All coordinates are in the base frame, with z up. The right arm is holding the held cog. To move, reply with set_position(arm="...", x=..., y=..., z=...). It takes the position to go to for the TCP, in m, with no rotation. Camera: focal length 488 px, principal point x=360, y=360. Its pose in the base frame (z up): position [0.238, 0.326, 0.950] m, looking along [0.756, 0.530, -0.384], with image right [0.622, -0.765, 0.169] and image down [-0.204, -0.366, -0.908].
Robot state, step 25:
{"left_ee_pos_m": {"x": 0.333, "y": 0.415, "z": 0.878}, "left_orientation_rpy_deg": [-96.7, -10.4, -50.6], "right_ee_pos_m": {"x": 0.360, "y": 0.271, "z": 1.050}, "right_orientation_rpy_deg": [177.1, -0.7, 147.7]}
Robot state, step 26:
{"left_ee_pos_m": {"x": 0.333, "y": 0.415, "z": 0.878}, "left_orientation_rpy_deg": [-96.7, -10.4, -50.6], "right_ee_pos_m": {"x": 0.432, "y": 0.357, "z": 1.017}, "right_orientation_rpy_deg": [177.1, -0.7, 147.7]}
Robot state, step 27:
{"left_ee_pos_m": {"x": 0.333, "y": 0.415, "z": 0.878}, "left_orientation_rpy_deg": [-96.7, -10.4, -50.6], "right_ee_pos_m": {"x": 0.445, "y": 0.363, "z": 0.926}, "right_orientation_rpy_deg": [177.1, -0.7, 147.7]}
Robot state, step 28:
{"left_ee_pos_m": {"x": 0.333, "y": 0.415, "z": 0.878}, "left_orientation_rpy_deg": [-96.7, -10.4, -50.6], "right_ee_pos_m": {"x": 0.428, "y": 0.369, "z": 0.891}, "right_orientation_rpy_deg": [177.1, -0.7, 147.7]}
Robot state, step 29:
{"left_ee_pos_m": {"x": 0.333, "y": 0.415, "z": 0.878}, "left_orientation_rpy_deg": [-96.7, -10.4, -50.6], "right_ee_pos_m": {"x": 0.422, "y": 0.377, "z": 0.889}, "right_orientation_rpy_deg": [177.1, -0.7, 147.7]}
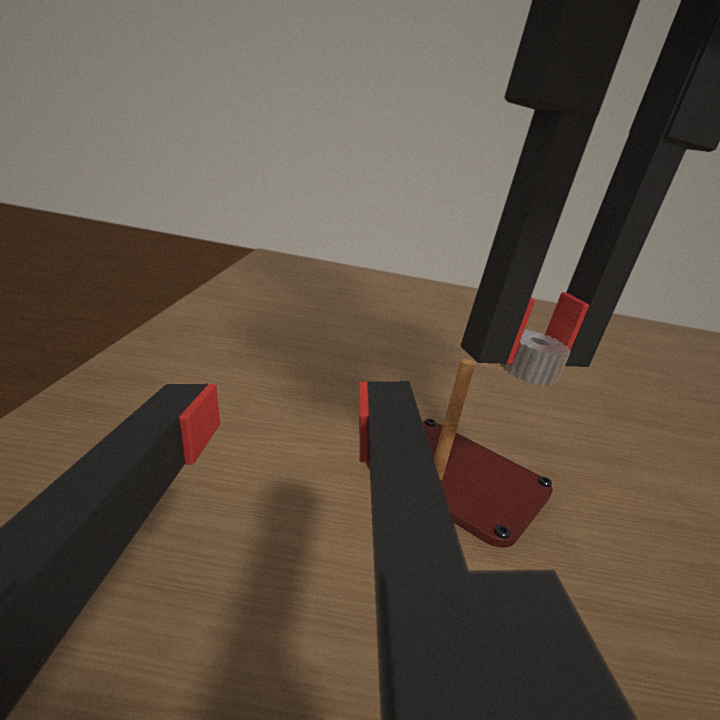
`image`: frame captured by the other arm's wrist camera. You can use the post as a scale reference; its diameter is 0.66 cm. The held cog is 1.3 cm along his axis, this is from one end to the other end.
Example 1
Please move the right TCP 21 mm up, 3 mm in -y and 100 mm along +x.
set_position(arm="right", x=0.522, y=0.374, z=0.910)
